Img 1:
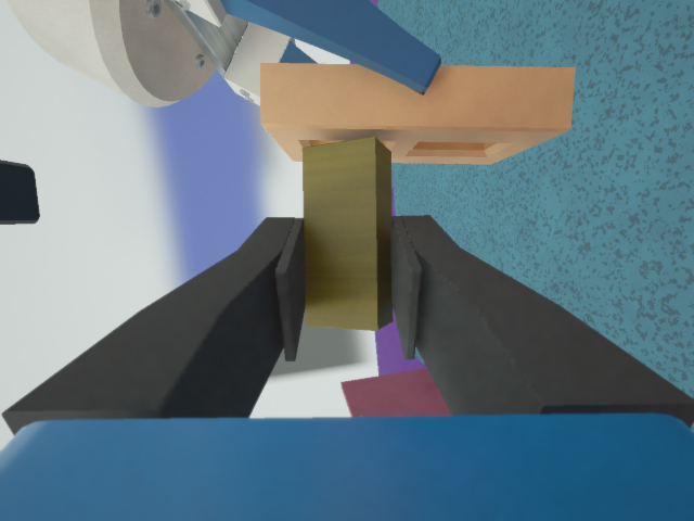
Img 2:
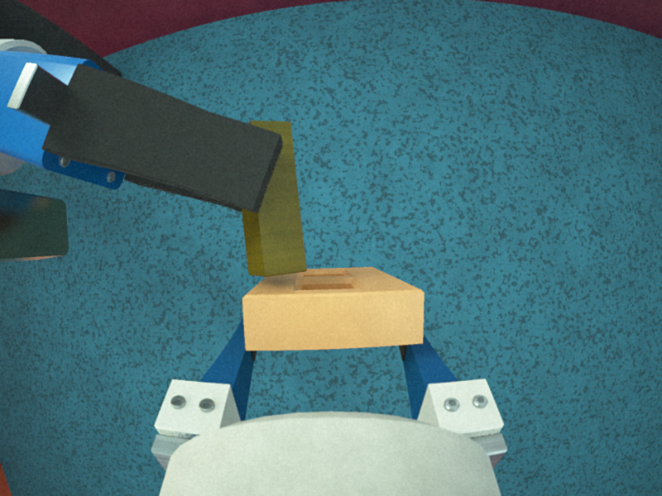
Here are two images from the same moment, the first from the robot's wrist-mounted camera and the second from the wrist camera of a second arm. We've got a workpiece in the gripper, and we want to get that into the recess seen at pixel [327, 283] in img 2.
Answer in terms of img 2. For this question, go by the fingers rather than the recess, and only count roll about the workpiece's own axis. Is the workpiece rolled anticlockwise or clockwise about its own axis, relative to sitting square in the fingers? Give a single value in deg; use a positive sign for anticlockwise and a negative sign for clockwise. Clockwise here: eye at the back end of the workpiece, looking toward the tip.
24
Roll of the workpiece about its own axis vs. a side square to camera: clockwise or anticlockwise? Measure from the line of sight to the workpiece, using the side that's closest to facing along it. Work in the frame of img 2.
Anticlockwise
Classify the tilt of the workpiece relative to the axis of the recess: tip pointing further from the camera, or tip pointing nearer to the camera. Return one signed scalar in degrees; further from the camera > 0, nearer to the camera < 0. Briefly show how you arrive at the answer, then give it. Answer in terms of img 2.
If it were straight, the workpiece would be seen about 84° from end-on
It's seen about 87° from end-on
Its back end leans 87 - 84 = 3° further from the camera, so its tip points nearer to the camera
Final answer: -3
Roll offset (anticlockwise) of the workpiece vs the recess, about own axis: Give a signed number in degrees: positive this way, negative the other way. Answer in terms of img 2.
24
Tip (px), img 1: [347, 148]
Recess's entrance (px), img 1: [347, 148]
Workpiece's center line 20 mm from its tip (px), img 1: [348, 219]
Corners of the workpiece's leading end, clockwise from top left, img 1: [302, 147], [375, 135], [391, 150], [325, 159]
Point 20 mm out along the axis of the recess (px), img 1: [346, 209]
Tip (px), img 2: [276, 273]
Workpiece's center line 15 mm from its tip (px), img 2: [271, 229]
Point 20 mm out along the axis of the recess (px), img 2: [326, 224]
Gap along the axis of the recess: 3.7 mm
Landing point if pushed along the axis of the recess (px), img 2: [276, 284]
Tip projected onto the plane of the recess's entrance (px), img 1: [347, 135]
